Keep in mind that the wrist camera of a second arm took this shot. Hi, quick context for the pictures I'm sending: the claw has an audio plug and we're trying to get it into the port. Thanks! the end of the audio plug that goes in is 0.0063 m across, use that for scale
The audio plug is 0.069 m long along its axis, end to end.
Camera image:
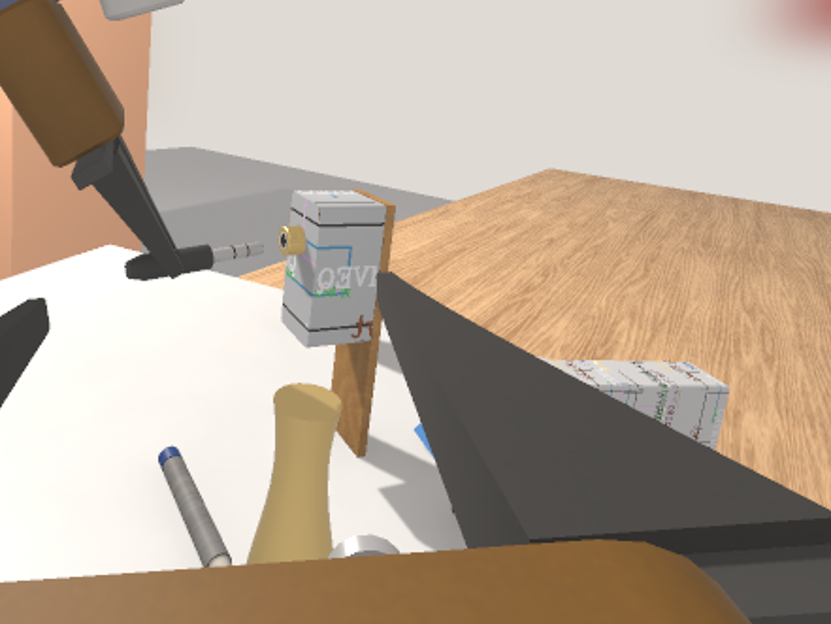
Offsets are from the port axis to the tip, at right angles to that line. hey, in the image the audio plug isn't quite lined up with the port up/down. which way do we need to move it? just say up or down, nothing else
up
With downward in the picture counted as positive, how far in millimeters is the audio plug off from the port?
+3 mm
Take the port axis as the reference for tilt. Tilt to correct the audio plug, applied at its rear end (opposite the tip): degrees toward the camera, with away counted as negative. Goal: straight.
-10°
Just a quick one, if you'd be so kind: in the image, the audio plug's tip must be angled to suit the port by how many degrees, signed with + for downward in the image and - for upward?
+6°
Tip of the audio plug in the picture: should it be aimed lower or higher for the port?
lower
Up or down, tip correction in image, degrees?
Down 6°
